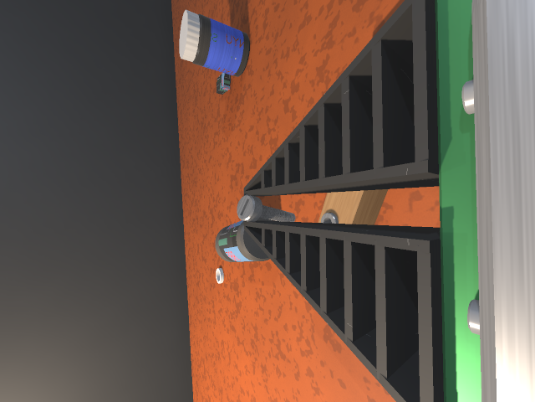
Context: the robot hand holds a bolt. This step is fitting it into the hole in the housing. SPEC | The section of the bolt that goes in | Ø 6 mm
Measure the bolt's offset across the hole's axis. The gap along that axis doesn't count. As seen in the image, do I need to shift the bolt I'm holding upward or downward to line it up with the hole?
downward
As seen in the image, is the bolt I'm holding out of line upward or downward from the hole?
upward
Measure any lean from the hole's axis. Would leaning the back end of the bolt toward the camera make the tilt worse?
Yes
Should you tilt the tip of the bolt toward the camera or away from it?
toward
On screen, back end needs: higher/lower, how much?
Lower, 9°
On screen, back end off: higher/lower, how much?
Higher, 9°
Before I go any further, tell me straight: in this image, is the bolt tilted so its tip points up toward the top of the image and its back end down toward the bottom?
No
